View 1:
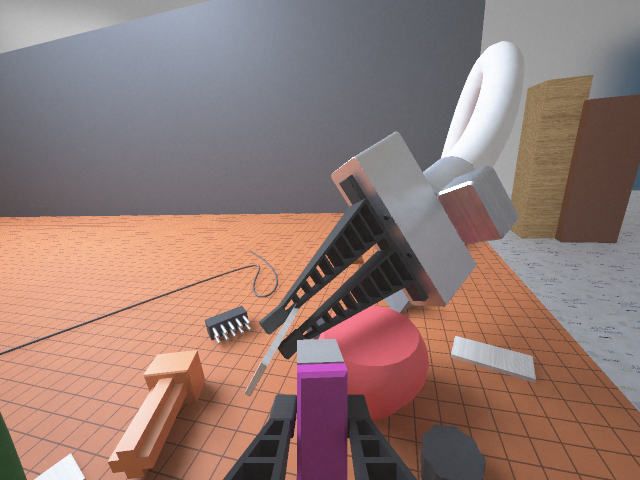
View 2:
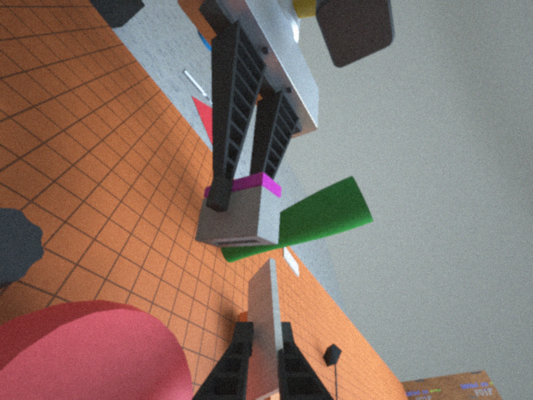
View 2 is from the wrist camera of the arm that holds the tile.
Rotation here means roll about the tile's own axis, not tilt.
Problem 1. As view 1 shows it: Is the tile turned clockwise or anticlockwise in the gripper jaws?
anticlockwise
